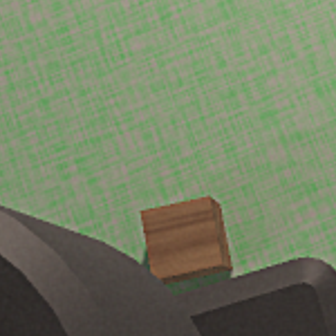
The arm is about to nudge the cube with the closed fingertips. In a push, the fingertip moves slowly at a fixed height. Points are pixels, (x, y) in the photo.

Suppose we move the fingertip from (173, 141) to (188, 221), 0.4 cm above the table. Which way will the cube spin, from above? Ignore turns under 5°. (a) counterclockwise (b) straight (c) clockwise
b
